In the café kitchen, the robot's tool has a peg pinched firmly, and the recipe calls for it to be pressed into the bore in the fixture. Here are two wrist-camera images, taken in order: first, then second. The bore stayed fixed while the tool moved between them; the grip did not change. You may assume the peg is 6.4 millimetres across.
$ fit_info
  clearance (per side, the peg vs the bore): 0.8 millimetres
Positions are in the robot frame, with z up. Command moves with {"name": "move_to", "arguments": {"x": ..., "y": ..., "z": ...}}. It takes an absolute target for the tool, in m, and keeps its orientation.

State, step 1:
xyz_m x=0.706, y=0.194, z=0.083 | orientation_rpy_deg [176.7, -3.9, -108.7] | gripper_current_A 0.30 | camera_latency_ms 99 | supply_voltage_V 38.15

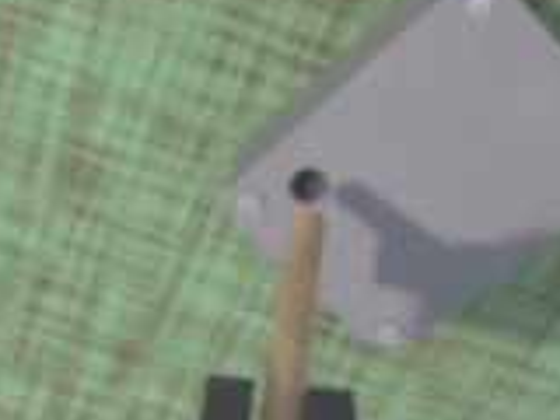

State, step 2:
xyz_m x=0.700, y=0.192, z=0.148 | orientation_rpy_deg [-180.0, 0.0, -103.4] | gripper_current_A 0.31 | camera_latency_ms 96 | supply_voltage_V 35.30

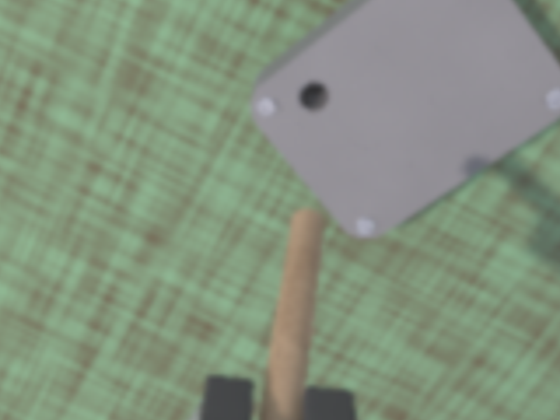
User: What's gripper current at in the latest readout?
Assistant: 0.31 A
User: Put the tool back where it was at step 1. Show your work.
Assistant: Now at x=0.700, y=0.192, z=0.148
Move by x=0.006, y=0.002, z=-0.065
x: 0.700 + 0.006 = 0.706
y: 0.192 + 0.002 = 0.194
z: 0.148 - 0.065 = 0.083
=> {"name": "move_to", "arguments": {"x": 0.706, "y": 0.194, "z": 0.083}}
